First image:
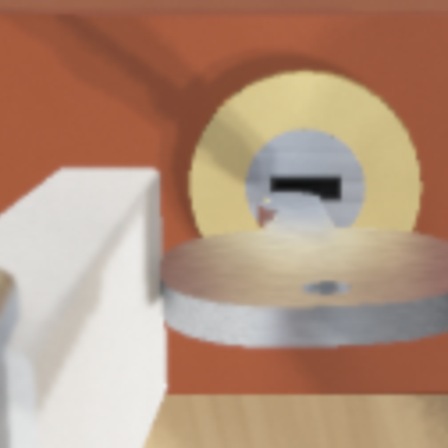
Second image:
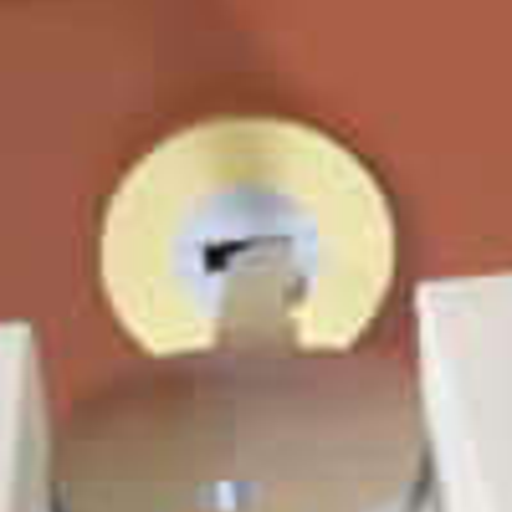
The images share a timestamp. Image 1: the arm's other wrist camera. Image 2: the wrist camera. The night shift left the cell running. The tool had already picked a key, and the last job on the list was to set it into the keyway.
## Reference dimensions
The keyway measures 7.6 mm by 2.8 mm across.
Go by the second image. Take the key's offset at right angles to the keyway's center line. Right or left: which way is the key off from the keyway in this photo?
It's off to the right.

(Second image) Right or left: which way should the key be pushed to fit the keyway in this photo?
It should be pushed to the left.

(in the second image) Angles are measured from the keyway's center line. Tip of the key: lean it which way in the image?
Left

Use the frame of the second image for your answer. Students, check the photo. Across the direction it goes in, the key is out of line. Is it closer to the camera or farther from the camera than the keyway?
Closer

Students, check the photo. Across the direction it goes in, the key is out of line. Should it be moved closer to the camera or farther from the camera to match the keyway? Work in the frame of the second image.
Farther
